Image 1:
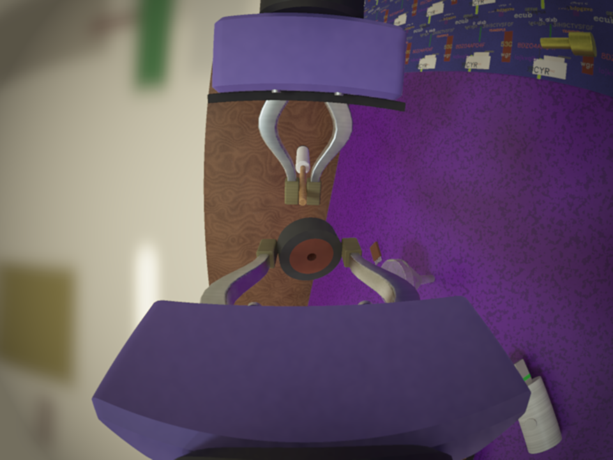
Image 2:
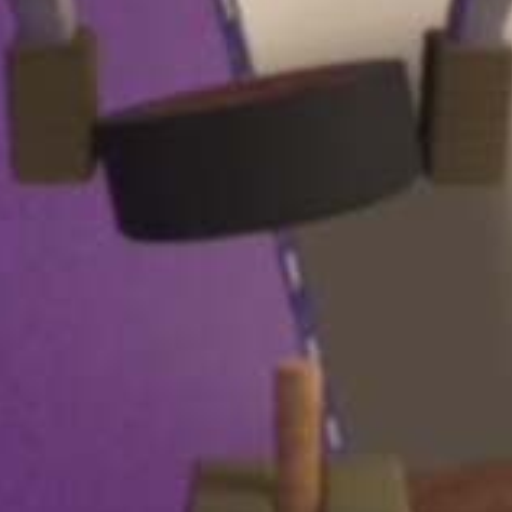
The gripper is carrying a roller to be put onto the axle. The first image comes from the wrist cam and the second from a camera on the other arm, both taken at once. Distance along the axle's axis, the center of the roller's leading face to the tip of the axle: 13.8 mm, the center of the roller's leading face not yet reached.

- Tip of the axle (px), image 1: (302, 202)
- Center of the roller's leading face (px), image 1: (306, 242)
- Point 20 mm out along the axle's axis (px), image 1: (303, 220)
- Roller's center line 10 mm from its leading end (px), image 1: (310, 253)
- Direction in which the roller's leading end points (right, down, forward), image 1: [-0.21, -0.56, 0.80]
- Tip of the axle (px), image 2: (297, 363)
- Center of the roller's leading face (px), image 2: (271, 202)
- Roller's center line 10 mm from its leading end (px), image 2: (254, 118)
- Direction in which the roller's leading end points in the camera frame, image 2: [0.19, 0.92, 0.33]
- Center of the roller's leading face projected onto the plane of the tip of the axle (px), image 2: (271, 318)
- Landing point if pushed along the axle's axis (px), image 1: (306, 229)
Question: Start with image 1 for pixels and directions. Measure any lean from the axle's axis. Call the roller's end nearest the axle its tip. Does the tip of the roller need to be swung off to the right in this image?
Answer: Yes.
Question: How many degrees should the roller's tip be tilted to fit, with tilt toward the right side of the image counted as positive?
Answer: 10.8°
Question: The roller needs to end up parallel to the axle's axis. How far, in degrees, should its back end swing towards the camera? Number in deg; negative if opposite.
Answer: -0.9
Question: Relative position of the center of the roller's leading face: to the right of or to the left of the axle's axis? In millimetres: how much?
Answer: Right, 1.9 mm
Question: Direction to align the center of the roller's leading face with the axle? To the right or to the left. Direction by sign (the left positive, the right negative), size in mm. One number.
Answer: 1.9
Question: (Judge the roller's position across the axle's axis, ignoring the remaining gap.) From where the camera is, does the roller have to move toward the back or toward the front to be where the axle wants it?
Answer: front
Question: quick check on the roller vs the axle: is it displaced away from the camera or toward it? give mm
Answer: away from the camera, 19.8 mm
